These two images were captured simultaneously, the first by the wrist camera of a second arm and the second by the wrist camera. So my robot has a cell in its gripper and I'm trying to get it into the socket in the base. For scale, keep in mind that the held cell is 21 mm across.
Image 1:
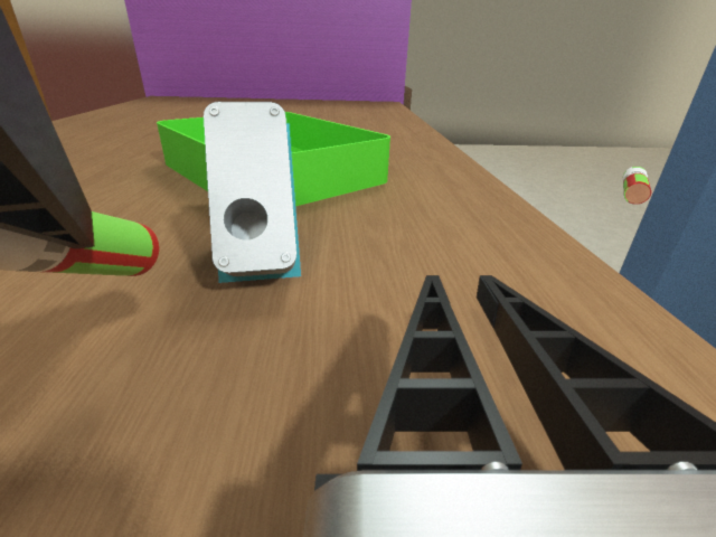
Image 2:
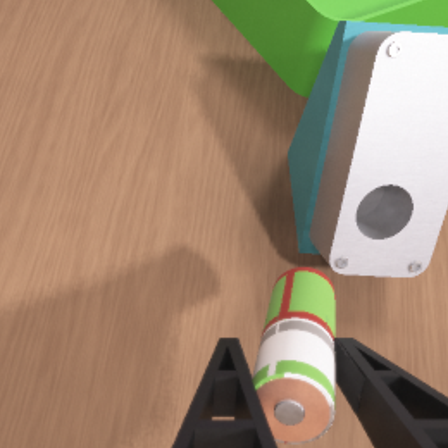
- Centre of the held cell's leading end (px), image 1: [135, 249]
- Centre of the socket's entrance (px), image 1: [246, 218]
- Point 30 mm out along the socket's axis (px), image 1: [238, 203]
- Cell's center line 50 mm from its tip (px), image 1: [3, 230]
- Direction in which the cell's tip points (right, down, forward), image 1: [0.11, 0.05, 0.99]
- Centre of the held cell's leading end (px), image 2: [302, 294]
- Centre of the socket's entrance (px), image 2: [384, 212]
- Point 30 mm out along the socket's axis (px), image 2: [417, 238]
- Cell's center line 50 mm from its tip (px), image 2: [294, 368]
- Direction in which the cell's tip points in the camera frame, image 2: [0.29, -0.45, 0.84]
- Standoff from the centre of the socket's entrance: 40.2 mm
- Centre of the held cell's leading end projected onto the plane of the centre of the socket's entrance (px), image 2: [277, 253]
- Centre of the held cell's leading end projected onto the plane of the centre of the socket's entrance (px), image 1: [166, 261]

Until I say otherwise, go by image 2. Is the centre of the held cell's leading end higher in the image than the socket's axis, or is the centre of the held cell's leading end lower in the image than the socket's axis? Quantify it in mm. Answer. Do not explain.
Lower, 17.0 mm

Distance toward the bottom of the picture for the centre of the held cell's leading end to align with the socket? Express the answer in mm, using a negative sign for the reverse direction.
-17.0

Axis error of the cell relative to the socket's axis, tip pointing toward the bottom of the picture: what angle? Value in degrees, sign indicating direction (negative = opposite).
0

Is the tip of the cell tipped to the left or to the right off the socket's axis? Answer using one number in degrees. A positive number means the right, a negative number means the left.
17

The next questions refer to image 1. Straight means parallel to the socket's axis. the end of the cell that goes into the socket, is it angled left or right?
right

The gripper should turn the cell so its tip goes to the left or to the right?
So the tip goes to the left.
